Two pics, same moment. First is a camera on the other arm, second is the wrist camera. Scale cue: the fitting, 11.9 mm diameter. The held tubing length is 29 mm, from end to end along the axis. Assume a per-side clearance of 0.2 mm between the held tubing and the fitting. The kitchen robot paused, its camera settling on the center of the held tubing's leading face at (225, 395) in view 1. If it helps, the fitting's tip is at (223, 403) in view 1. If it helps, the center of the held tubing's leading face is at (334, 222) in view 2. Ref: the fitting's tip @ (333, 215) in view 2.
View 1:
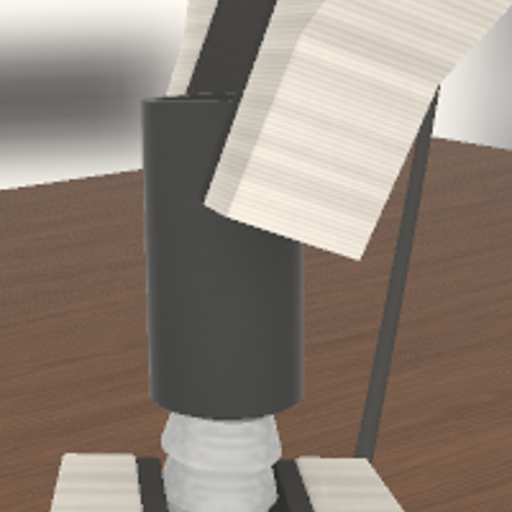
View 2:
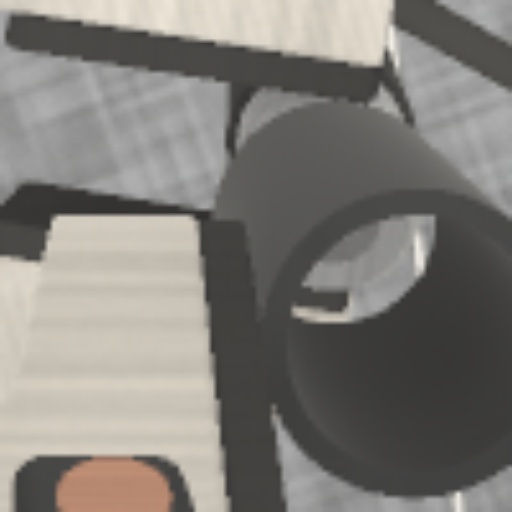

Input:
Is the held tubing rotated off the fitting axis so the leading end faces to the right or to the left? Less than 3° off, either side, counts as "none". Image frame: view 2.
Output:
Left

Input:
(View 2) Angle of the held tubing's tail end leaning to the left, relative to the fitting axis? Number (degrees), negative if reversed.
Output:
-5.3

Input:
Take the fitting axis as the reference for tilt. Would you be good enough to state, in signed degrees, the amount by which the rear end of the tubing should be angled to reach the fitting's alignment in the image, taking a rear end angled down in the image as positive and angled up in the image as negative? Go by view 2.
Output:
+3.5°
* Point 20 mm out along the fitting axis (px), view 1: (238, 204)
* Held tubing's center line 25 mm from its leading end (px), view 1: (221, 138)
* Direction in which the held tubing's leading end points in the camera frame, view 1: [0.05, 0.98, 0.21]
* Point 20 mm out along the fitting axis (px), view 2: (348, 314)
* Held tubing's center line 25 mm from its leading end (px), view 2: (402, 324)
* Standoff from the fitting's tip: 1 mm
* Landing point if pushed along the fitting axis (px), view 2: (333, 218)
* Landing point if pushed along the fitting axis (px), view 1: (225, 403)
